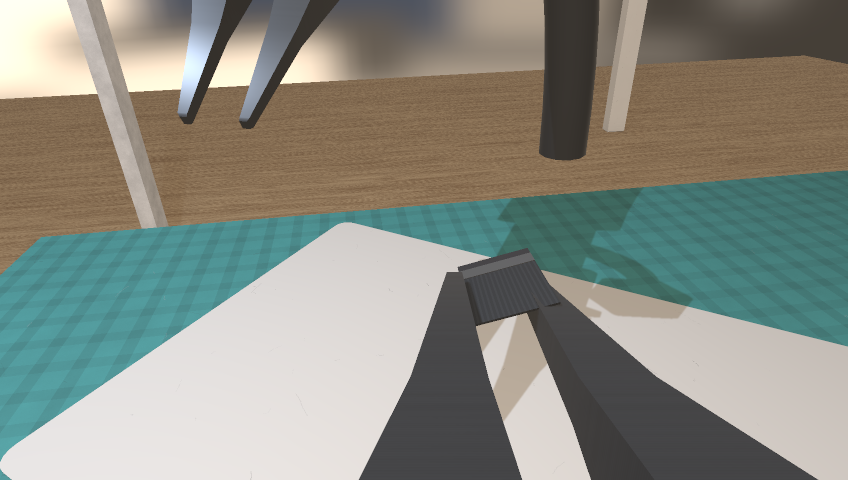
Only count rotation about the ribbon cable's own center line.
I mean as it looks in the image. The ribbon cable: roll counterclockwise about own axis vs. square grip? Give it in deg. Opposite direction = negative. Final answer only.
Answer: 17
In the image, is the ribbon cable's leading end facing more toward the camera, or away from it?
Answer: Away
